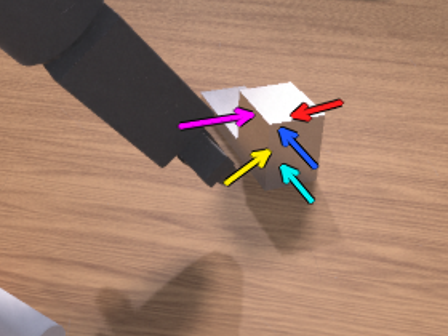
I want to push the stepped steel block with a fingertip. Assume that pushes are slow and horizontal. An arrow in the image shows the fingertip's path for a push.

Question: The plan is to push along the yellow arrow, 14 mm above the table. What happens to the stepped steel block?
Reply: It slides, and turns counterclockwise by about 10° (seen from above).
